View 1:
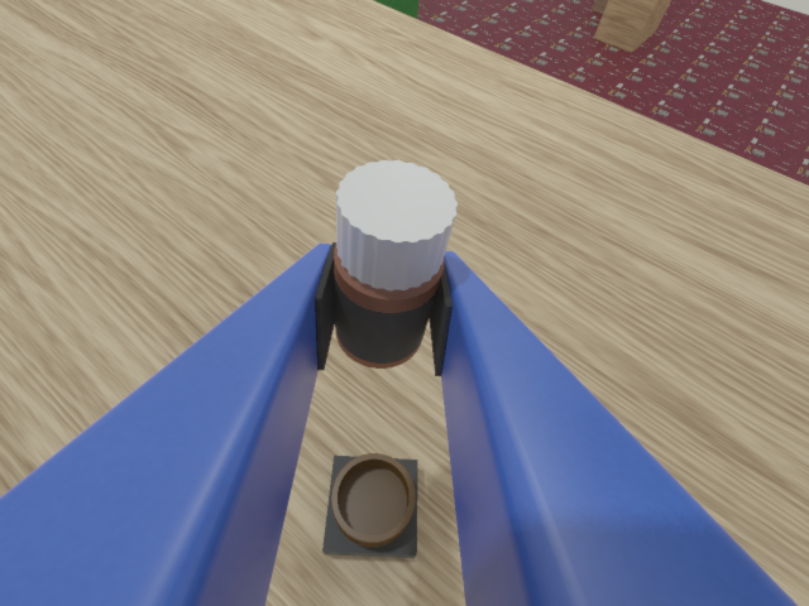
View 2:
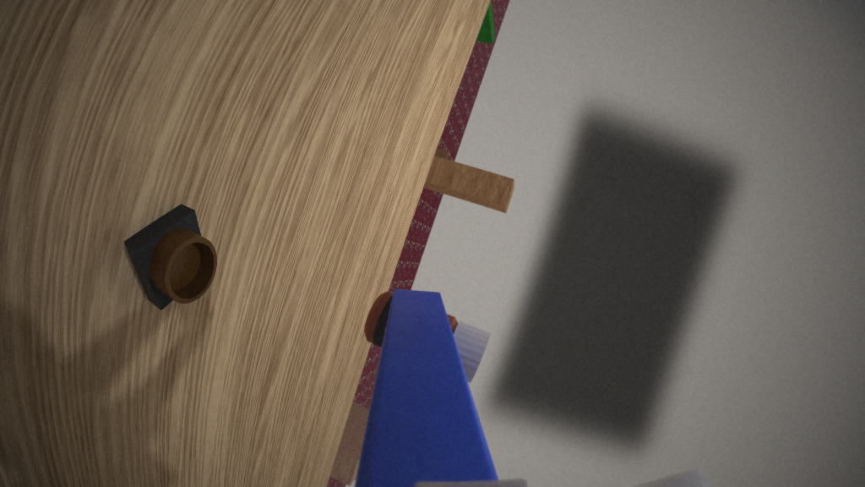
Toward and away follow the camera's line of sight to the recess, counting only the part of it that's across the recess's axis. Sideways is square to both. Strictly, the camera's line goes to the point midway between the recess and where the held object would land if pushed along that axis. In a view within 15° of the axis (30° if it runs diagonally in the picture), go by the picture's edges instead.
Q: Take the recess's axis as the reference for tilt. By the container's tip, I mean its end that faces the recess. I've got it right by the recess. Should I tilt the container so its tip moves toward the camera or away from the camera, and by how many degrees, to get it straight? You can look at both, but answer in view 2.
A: Tip away from the camera, 3°

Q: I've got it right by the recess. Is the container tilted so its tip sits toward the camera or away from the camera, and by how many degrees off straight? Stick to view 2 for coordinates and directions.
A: Tip toward the camera, 3°

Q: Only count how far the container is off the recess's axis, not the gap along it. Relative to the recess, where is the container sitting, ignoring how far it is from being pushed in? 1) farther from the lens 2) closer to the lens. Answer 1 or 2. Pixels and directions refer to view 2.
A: 1

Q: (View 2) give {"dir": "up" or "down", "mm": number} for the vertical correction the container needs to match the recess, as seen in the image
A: {"dir": "down", "mm": 17}
